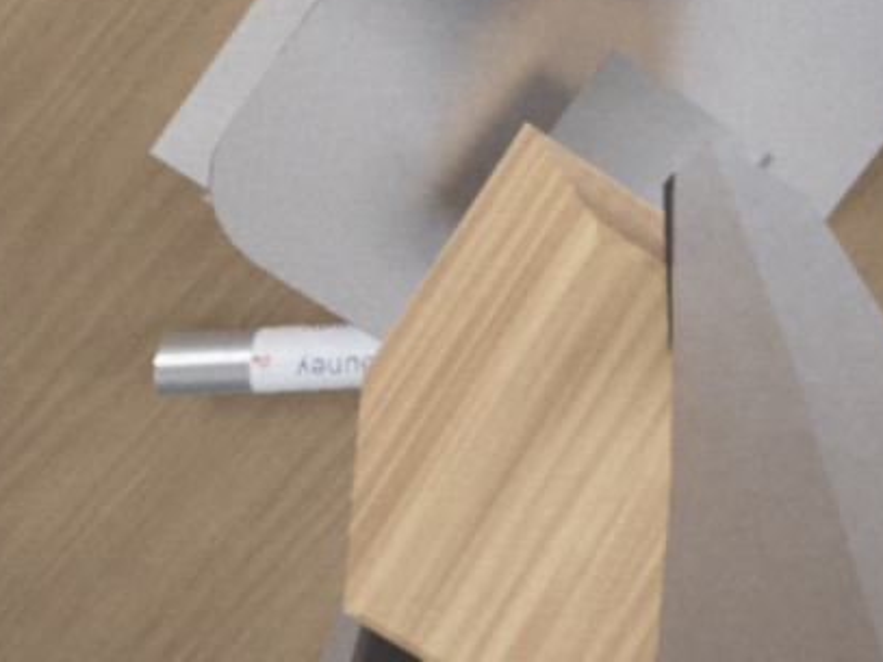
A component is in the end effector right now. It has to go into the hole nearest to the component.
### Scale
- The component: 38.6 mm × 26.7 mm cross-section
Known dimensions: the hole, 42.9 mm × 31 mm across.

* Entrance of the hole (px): (613, 211)
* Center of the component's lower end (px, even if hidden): (525, 292)
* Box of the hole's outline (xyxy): [451, 47, 775, 369]
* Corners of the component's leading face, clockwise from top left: (527, 133), (665, 224), (523, 456), (375, 365)
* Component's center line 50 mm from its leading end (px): (584, 456)
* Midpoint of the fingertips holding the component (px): (576, 358)
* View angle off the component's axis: 18.3°
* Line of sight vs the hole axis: 27.2°
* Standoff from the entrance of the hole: 16.8 mm
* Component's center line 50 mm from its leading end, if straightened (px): (496, 585)
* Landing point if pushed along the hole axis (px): (531, 232)
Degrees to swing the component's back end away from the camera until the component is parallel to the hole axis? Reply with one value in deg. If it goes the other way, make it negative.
+13.8
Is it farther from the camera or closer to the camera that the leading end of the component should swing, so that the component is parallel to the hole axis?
Closer
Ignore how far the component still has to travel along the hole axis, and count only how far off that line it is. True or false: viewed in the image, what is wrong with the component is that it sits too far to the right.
False
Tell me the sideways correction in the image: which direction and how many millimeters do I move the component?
Right, 12.6 mm
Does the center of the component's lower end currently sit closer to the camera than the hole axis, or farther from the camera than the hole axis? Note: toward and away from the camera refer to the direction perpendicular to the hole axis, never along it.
Farther
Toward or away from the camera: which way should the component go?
Toward the camera
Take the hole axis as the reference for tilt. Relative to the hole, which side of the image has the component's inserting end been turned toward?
Left
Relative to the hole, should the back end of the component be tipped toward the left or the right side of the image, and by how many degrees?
Toward the left side, 9.3 degrees
